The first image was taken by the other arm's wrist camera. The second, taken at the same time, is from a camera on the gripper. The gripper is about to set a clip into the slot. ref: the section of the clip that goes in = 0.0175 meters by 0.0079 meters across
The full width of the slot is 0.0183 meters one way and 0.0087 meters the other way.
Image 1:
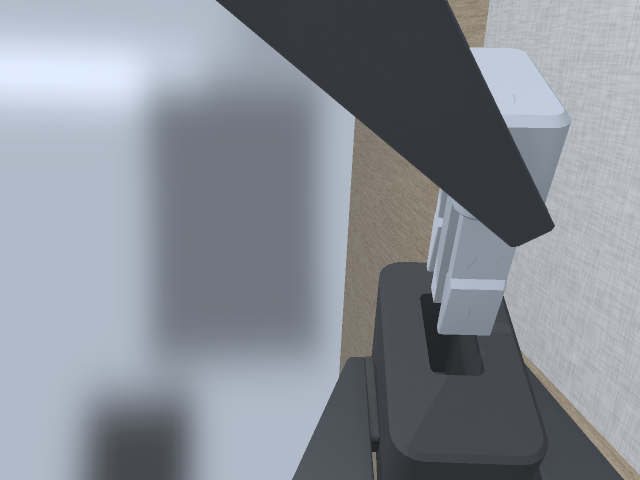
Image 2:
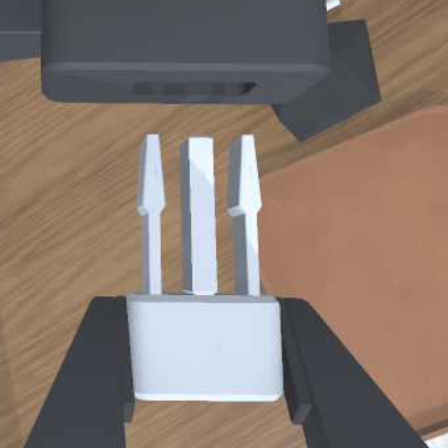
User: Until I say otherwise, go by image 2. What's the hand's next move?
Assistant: It's lined up and straight, so slide it straight in.
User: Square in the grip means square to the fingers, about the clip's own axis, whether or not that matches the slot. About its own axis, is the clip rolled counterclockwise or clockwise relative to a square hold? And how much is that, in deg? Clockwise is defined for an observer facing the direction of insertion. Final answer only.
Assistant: 0°
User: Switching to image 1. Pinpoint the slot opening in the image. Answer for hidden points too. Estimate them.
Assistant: (450, 331)
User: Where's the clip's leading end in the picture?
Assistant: (456, 297)
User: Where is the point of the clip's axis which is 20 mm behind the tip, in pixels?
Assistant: (479, 196)
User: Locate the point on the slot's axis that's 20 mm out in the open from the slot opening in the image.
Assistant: (470, 241)
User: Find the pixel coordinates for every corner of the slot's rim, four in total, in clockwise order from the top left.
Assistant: (419, 293), (466, 294), (486, 376), (431, 374)
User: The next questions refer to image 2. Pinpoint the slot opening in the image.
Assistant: (192, 88)
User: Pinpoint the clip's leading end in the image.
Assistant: (195, 139)
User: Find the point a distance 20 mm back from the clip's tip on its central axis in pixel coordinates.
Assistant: (198, 272)
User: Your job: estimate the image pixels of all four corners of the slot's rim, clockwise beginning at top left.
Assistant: (136, 81), (259, 82), (244, 96), (130, 94)
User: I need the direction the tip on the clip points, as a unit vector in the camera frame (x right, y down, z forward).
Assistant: [0.01, -0.98, 0.18]
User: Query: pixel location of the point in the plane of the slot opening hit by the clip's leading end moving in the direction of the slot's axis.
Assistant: (193, 88)
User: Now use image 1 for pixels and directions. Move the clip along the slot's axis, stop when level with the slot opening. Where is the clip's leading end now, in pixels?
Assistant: (449, 330)
